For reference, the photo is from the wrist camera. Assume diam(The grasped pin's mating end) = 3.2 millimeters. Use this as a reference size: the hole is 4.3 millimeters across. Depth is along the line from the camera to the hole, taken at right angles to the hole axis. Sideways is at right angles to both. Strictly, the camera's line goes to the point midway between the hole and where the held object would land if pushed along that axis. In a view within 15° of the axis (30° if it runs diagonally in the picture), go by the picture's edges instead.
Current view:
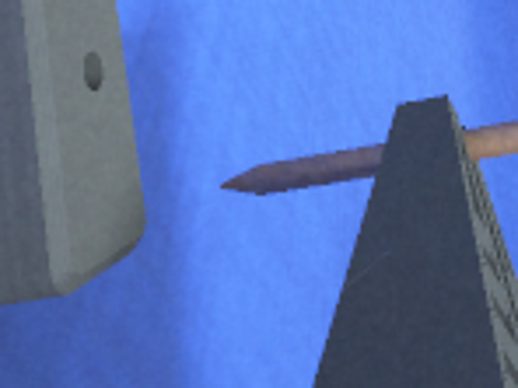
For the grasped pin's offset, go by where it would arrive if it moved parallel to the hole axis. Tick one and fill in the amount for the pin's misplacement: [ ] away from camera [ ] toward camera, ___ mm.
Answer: Away from camera, 11.2 mm

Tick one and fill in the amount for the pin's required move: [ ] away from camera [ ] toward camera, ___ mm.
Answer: Toward camera, 11.2 mm

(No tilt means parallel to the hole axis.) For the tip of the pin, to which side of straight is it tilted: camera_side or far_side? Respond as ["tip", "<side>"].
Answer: ["tip", "camera_side"]

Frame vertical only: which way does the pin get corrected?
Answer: Toward the top
